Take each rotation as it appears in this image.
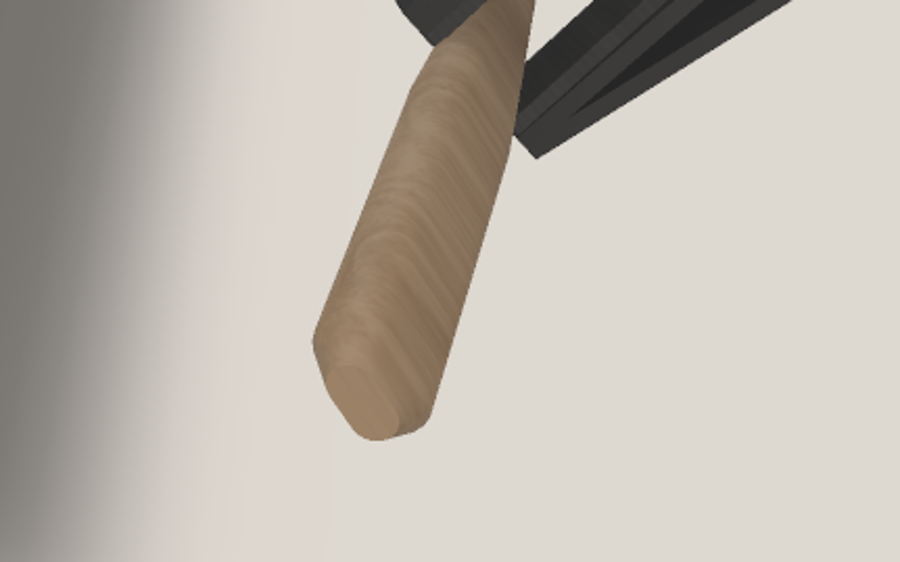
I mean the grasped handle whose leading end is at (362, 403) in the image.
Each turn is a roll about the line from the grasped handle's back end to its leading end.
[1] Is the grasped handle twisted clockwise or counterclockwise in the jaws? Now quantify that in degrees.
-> Clockwise, 11°

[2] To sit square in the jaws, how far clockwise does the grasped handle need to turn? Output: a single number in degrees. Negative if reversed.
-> -11

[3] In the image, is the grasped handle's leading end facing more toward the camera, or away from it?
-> Toward
